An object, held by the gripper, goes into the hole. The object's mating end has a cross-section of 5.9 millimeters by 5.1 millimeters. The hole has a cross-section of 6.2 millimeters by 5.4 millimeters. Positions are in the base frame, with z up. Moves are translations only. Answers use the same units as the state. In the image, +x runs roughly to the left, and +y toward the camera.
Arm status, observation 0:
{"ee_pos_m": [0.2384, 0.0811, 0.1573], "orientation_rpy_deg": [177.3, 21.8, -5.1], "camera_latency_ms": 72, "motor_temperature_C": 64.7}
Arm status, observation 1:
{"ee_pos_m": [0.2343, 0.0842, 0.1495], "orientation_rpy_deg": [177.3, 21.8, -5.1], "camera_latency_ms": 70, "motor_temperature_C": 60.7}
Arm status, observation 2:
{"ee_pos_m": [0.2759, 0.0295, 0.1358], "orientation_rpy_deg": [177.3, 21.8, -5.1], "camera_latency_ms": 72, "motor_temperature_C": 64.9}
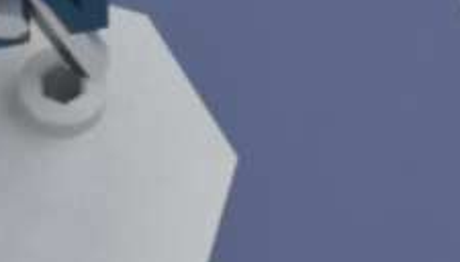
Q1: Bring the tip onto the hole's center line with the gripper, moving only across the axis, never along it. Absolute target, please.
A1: [0.2802, 0.0319, 0.1358]

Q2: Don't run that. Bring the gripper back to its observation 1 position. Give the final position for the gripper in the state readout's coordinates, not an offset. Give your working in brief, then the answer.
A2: Now at [0.2759, 0.0295, 0.1358]
Move by [-0.0416, 0.0547, 0.0137]
x: 0.2759 - 0.0416 = 0.2343
y: 0.0295 + 0.0547 = 0.0842
z: 0.1358 + 0.0137 = 0.1495
Final answer: [0.2343, 0.0842, 0.1495]
